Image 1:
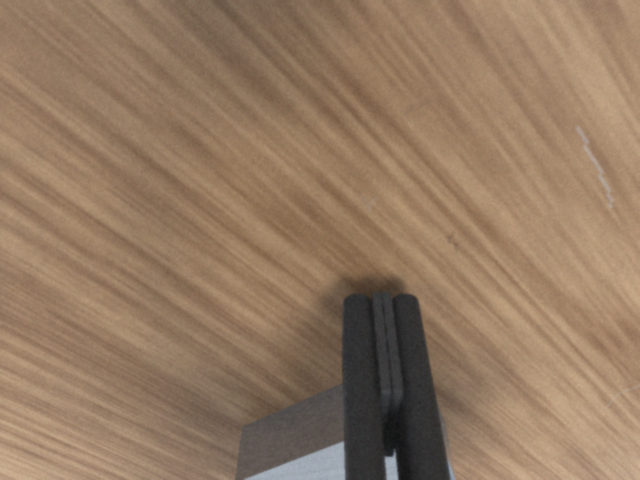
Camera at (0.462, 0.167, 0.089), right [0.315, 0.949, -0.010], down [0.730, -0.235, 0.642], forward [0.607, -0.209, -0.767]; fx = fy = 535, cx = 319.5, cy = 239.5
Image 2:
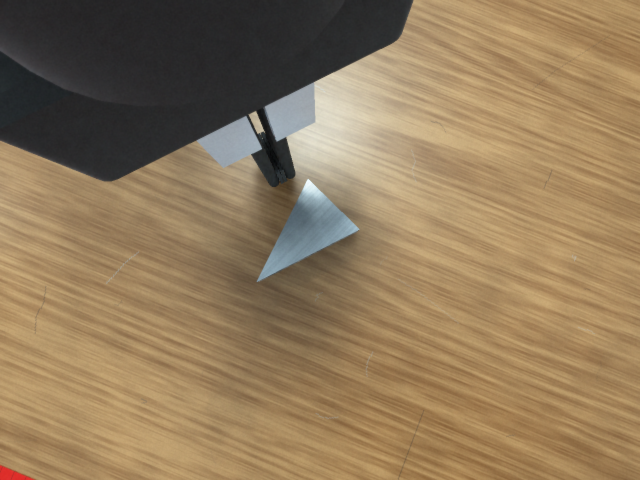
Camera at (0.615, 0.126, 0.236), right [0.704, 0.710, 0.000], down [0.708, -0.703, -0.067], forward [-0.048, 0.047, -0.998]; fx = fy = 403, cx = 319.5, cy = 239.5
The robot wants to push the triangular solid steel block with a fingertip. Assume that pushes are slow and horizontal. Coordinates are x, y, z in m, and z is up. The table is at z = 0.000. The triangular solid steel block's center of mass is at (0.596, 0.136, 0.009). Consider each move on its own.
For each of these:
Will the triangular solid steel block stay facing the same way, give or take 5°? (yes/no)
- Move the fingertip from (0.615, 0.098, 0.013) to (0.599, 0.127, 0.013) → no
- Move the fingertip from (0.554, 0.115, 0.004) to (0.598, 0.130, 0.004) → no
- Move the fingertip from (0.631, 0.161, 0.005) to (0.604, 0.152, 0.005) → no
